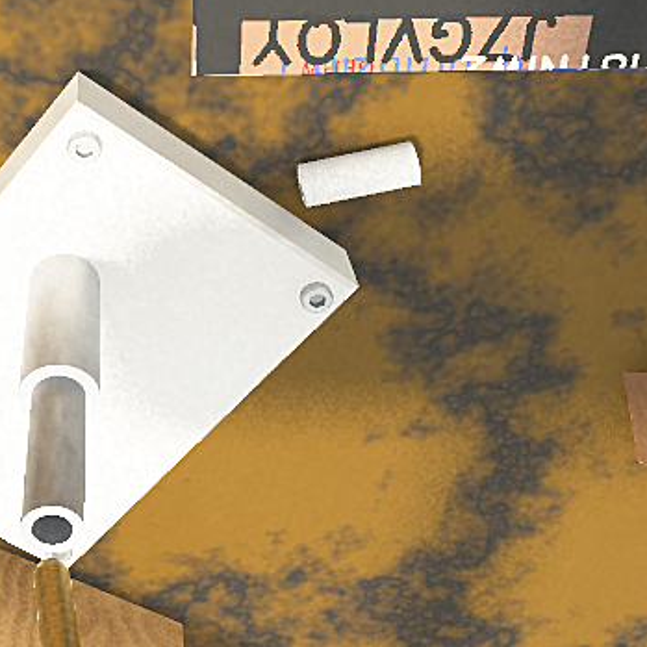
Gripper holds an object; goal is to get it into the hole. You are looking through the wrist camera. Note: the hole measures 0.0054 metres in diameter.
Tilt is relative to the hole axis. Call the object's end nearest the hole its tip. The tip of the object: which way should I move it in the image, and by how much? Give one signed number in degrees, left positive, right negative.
-9°
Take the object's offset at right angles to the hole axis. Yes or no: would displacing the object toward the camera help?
Yes
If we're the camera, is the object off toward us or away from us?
away from us
